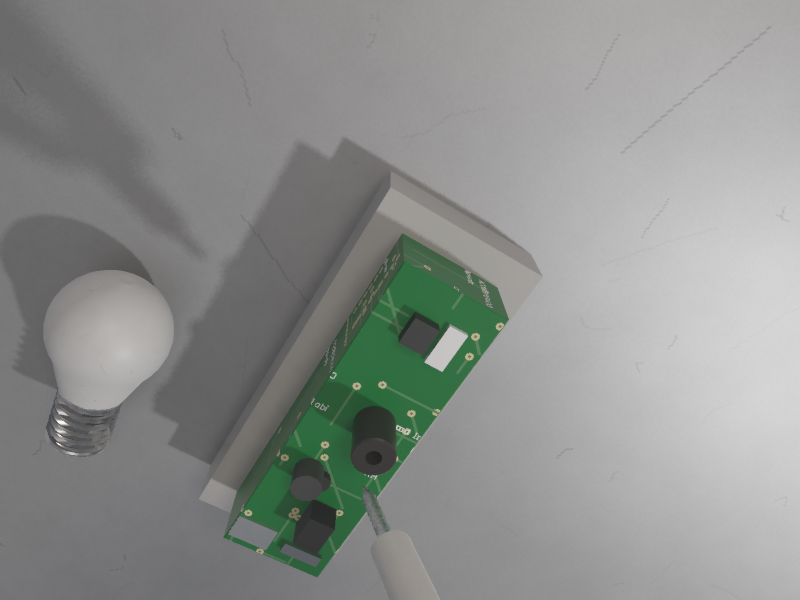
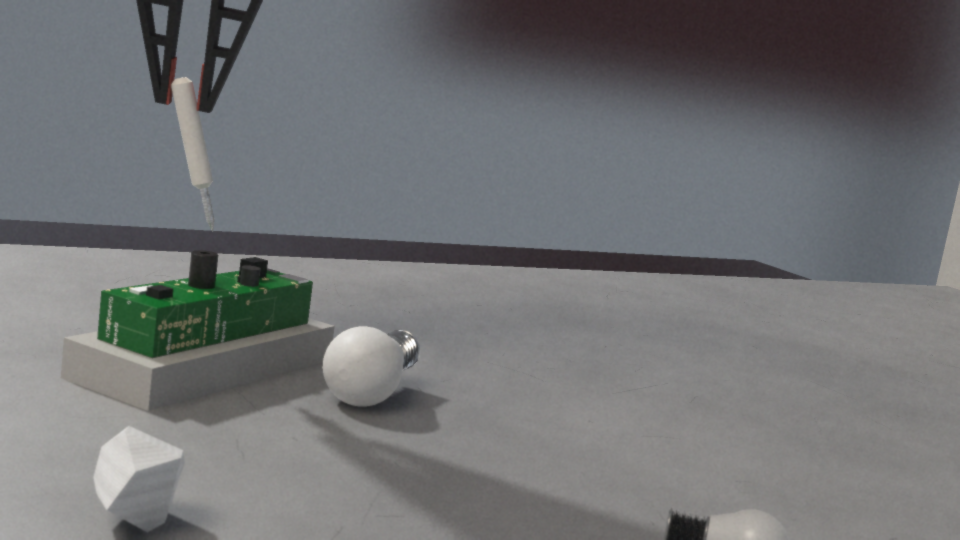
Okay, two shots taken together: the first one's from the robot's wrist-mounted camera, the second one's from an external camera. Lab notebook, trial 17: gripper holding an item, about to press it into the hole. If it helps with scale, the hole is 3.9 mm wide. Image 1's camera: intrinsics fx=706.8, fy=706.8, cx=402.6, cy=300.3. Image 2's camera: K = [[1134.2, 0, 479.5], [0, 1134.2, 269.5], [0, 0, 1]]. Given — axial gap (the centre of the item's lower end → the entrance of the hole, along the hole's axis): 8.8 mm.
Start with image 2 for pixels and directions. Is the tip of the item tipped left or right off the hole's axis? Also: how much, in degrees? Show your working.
Tip at (212, 231)
50 mm back along its center line: (186, 104)
If it were straight, that would be at (226, 104)
The difference has a component of 39.6 px left
At about 2.69 px/mm, that's 39.6 / 2.69 = 14.7 mm
Its rear end leans asin(14.7 / 50) = 17° that way, so its tip points right
Answer: right, 17°
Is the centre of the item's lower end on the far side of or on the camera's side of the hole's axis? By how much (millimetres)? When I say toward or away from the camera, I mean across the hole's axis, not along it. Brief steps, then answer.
Image 2: tip at (212, 231), hole at (204, 253)
Image 1: tip at (363, 486), hole at (373, 458)
Let g be the gap along the axis, d the offset away from image 2's camera, and s the offset to the right in image 2
s ≈ 2.2 mm
In image 2 it looks 8.7 mm out along the axis: 0.98 g + 0.2 d = 8.7
In image 1 it looks 6.0 mm out along the axis: 0.6 g + 0.78 d + 0.17 s = 6.0
Solving: g = 8.8 mm, d = 0.5 mm
Answer: far side, 0.5 mm
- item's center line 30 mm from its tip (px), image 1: (408, 586)
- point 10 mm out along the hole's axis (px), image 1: (372, 487)
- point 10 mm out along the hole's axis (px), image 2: (207, 228)
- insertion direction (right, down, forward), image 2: [-0.15, 0.97, 0.19]
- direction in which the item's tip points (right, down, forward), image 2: [0.15, 0.96, 0.23]
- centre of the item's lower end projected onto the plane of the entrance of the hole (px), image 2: (210, 253)
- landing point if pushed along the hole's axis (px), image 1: (364, 461)
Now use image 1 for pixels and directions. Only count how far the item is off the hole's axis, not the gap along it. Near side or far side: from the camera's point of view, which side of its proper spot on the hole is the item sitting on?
Far side
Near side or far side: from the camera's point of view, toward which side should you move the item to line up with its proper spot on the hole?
Near side
